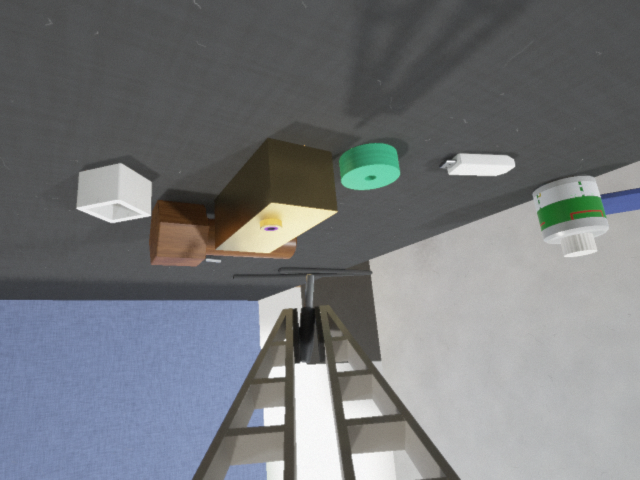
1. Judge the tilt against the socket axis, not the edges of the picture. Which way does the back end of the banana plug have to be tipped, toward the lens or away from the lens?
Away from the lens
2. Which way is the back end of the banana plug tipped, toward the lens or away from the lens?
Toward the lens
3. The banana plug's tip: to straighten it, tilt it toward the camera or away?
Toward, by 13°.
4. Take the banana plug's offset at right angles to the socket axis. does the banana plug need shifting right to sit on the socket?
no
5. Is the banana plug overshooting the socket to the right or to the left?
right
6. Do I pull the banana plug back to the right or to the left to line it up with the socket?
left
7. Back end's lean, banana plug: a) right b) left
b
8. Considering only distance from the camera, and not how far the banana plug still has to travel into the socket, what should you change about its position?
Move it farther from the camera
